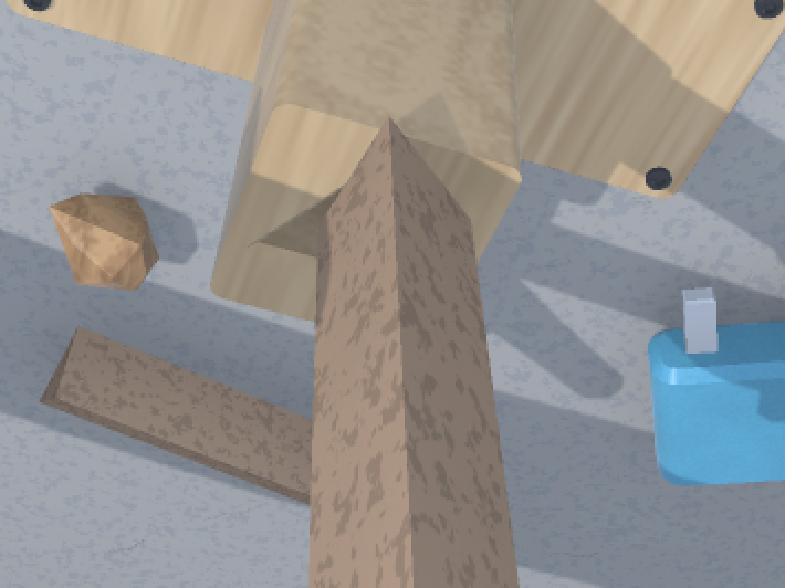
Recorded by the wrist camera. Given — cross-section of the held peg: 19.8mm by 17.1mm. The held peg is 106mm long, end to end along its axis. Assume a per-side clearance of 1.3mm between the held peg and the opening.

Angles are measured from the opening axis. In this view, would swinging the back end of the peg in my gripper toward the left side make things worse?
No
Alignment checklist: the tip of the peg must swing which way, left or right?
right
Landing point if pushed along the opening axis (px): (393, 176)
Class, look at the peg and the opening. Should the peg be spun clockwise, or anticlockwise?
clockwise
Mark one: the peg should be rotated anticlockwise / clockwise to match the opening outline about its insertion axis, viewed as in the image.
clockwise
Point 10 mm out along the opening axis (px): (353, 291)
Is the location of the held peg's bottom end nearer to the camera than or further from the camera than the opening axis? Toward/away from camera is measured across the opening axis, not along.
Nearer
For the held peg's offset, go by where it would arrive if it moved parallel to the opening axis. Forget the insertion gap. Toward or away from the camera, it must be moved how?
Away from the camera
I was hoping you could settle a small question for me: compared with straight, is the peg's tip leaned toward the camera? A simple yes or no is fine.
No
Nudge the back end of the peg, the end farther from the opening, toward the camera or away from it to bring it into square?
Away from it
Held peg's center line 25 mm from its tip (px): (400, 331)
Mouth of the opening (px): (358, 235)
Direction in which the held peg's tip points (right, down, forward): [-0.03, -0.54, 0.84]
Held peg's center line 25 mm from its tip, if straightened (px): (382, 343)
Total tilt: 6°
